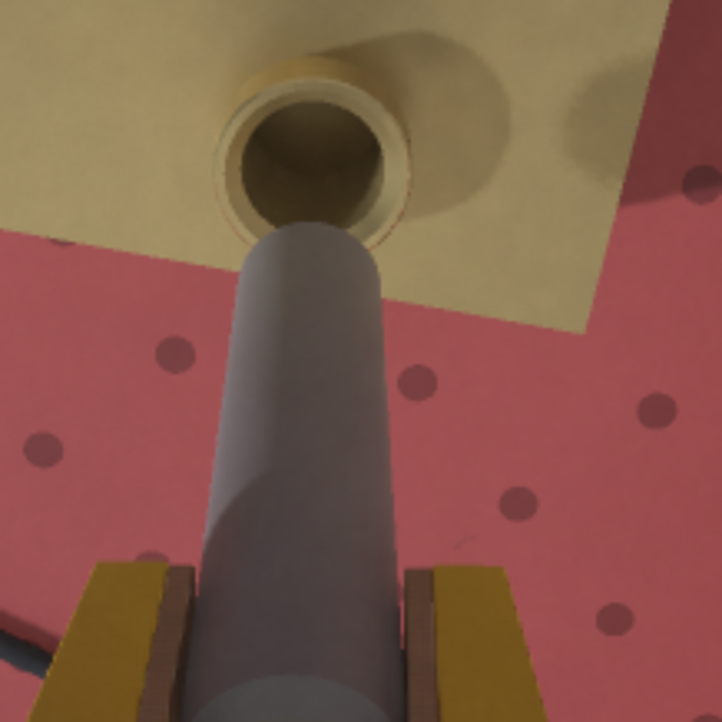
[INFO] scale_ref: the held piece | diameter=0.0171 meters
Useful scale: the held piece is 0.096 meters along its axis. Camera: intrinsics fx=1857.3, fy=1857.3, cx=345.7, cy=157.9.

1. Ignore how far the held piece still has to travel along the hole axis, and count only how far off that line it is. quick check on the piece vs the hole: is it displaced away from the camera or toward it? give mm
away from the camera, 7.0 mm
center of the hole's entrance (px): (312, 175)
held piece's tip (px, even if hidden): (309, 282)
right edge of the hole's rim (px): (385, 177)
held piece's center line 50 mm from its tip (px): (302, 483)
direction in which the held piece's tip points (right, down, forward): [0.00, -0.32, 0.95]
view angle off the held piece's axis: 22.3°
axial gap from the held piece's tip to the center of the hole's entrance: 19.4 mm
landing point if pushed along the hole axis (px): (311, 225)
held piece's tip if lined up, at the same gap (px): (310, 228)
